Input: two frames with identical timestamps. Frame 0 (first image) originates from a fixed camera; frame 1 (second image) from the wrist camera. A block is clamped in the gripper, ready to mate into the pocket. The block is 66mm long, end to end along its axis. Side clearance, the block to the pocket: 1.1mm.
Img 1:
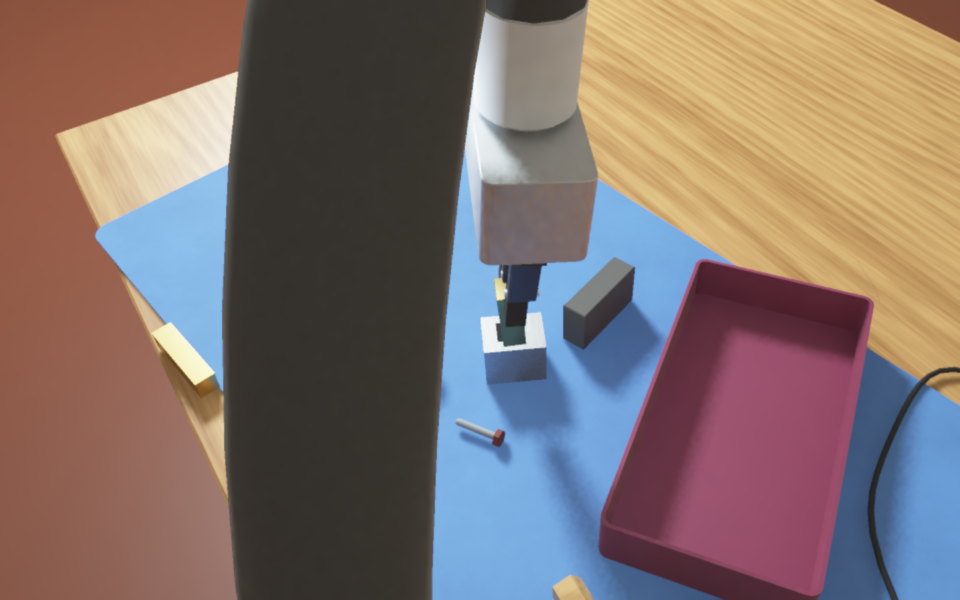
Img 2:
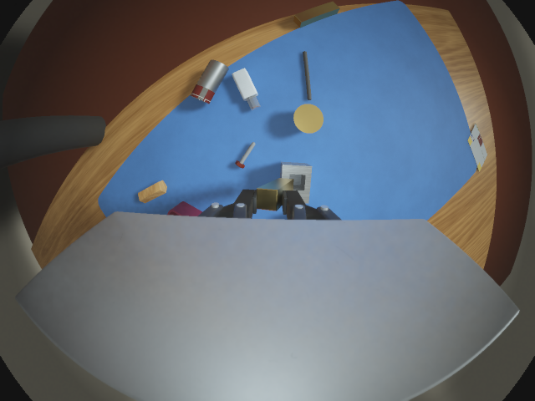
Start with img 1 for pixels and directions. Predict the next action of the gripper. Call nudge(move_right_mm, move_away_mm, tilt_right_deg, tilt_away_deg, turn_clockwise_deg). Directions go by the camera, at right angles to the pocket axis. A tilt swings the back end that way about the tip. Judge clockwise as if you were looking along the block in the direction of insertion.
nudge(-2.8, 12.2, 2, 17, 1)
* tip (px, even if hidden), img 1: (513, 335)
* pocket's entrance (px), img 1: (509, 331)
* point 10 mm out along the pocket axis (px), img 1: (508, 321)
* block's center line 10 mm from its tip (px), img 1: (512, 329)
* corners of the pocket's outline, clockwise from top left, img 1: (495, 323), (520, 320), (523, 339), (497, 342)
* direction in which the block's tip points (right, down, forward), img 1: [0.09, 0.46, 0.88]
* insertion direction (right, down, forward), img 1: [0.06, 0.70, 0.72]
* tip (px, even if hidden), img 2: (286, 185)
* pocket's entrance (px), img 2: (297, 182)
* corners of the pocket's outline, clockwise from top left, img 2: (289, 174), (305, 174), (304, 190), (288, 189)
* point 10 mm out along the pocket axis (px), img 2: (298, 184)
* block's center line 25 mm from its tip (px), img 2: (280, 189)
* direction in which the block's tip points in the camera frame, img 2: [0.30, -0.22, 0.93]
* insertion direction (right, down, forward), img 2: [0.02, -0.29, 0.96]
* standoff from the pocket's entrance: 9 mm
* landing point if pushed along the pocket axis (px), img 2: (285, 183)
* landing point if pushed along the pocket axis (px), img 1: (514, 344)
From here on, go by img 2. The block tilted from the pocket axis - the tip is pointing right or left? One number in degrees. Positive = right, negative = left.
16
